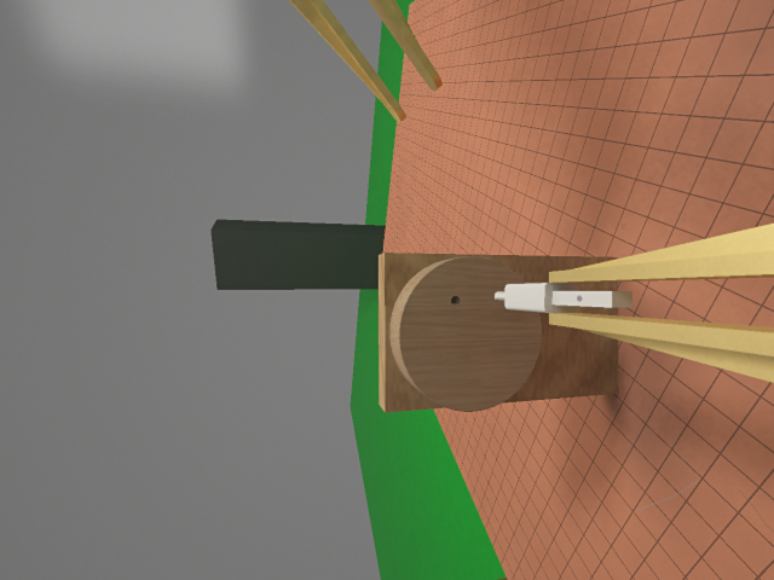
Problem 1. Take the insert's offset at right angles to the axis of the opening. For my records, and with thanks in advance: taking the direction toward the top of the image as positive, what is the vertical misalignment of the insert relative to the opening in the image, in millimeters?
+3 mm
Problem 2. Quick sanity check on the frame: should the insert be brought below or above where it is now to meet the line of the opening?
Below
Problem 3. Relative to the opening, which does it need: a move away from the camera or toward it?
toward
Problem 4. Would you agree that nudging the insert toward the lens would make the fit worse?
No
